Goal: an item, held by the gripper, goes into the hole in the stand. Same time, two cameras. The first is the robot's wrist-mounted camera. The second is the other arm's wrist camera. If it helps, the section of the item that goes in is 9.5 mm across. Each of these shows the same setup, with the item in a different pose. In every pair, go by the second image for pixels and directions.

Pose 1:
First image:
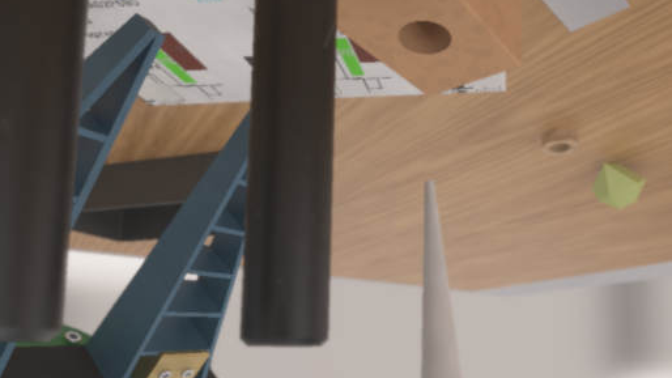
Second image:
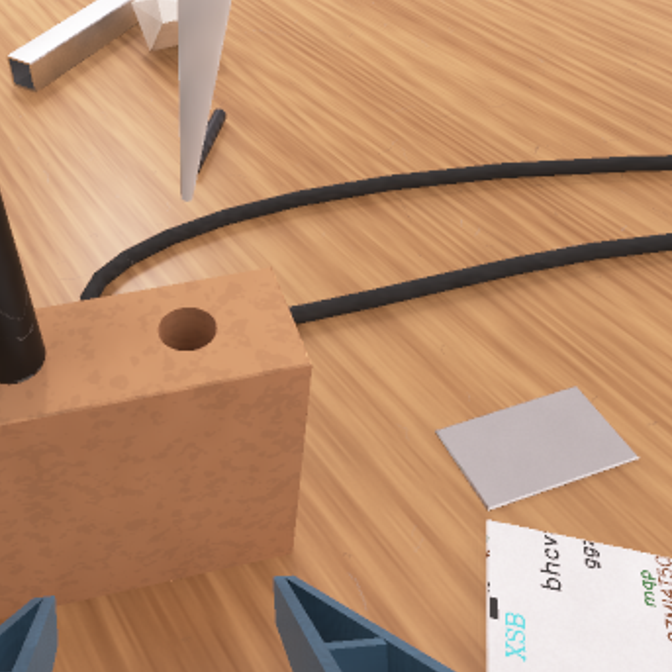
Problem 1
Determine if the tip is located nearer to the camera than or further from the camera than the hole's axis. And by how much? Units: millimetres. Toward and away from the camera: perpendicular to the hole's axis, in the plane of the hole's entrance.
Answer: Further, 0.5 mm

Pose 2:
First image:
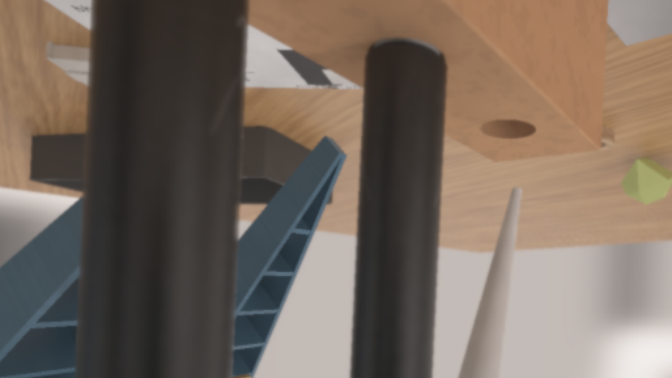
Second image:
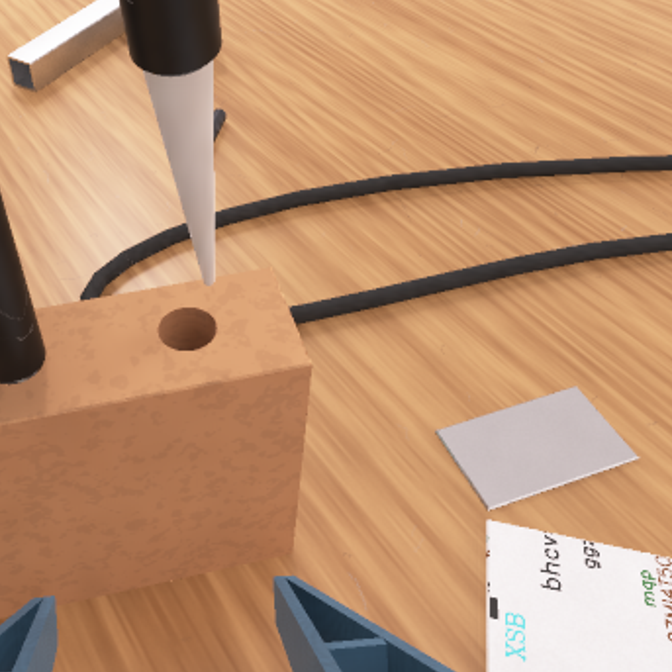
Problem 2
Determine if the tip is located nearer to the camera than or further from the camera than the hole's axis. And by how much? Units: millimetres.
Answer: Further, 1.1 mm

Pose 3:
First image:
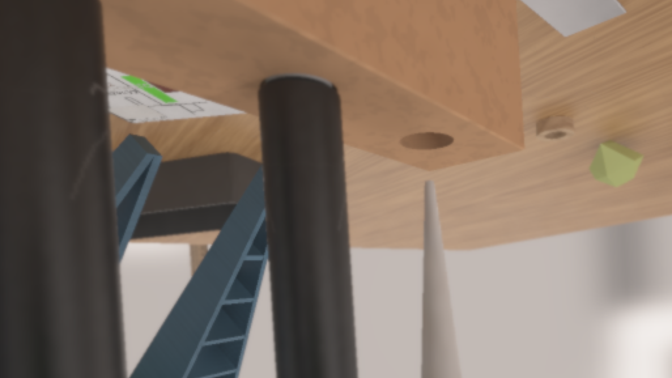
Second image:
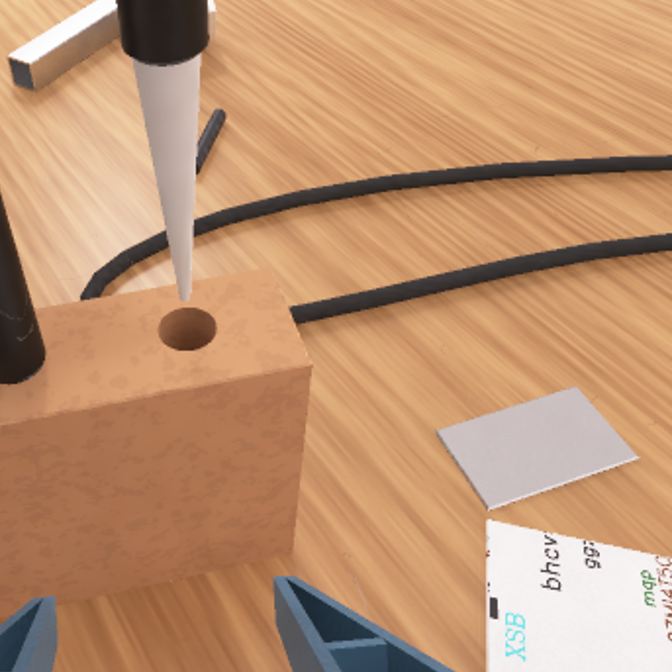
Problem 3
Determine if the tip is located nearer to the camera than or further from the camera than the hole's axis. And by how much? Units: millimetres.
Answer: 0.0 mm
